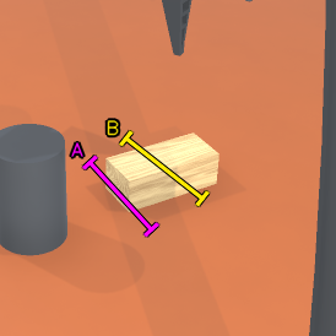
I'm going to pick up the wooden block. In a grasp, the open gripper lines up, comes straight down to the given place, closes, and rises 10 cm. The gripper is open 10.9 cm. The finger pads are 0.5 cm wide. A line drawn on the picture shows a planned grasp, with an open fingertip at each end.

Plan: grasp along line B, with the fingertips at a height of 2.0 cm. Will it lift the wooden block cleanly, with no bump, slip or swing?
Yes.
